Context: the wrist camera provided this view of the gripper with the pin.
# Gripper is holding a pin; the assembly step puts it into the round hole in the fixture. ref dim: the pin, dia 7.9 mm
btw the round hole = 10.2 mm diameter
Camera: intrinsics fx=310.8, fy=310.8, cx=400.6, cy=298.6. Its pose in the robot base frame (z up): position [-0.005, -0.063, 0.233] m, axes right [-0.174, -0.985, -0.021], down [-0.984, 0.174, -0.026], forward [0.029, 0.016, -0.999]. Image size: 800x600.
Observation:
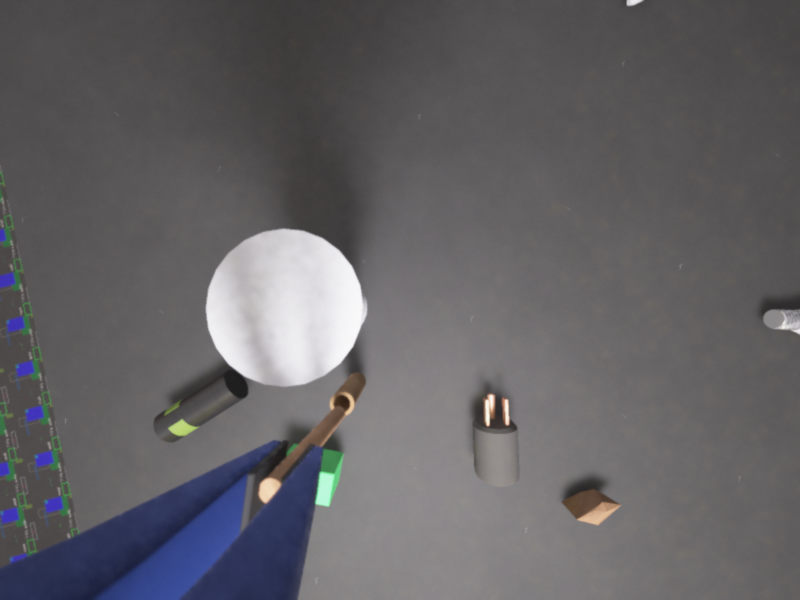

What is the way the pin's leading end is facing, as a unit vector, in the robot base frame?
[-0.02, -0.06, -1.00]
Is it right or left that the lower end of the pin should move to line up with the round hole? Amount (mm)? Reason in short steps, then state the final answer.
Leading end at (338, 413), round hole at (341, 403)
Gap along the axis ≈ 7.0 mm
Pushed straight in, it lands at (341, 409)
Its miss has a component of 0.8 px left
Scale that way ≈ 1.73 px/mm
Offset = 0.8 / 1.73 = 0.5 mm
So: 0.5 mm right
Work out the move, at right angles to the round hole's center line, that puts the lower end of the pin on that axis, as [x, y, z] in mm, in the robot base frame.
[2.9, -1.0, 0.0]
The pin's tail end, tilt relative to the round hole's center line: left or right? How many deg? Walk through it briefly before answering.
Leading end at (338, 413)
50 mm back along its center line: (301, 455)
If it were straight, that would be at (310, 456)
The difference has a component of 8.5 px left
At about 2.53 px/mm, that's 8.5 / 2.53 = 3.4 mm
Its tail end leans asin(3.4 / 50) = 4° that way, so its leading end points right
So: 4° left
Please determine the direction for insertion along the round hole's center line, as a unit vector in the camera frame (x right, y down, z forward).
[0.02, 0.03, 1.00]
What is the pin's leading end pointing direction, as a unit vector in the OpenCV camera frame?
[0.09, 0.03, 1.00]
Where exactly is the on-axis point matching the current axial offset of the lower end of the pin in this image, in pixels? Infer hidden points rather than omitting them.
(339, 407)
